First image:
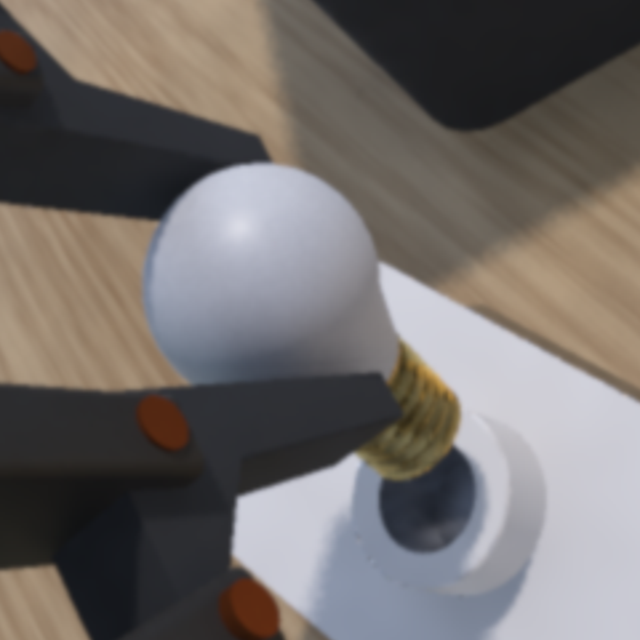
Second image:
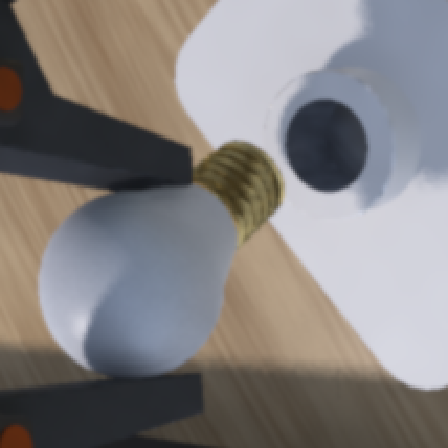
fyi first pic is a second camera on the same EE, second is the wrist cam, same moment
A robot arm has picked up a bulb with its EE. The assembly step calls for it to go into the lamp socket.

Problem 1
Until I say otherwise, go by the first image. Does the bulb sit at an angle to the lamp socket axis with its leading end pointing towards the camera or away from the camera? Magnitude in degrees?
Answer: towards, 9°
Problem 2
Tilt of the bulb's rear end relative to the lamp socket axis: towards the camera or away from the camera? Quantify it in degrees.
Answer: away, 9°
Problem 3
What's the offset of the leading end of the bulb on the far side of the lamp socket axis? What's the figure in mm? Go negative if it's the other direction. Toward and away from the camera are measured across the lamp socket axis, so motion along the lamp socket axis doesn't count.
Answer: -4.1
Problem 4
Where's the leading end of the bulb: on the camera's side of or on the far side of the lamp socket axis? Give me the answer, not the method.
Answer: camera's side
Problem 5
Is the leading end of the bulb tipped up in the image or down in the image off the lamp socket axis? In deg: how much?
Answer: down, 19°
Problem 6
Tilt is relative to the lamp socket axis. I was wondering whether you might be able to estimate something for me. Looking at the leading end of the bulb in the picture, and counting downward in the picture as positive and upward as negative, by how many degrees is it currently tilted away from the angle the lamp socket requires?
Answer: +19°
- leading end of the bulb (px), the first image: (416, 432)
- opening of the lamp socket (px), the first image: (425, 495)
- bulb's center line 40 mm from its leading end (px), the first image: (199, 224)
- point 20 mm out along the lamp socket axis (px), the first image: (331, 471)
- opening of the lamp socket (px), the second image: (325, 146)
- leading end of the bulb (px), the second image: (249, 177)
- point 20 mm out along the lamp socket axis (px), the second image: (257, 161)
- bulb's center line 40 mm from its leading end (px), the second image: (83, 330)
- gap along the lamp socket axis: 11.3 mm
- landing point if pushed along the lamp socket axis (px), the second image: (287, 167)
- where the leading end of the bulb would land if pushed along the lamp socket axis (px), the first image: (465, 448)
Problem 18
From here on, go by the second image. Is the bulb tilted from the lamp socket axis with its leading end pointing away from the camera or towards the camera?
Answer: towards
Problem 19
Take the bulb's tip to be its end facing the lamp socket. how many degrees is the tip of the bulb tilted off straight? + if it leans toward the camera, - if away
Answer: +7°
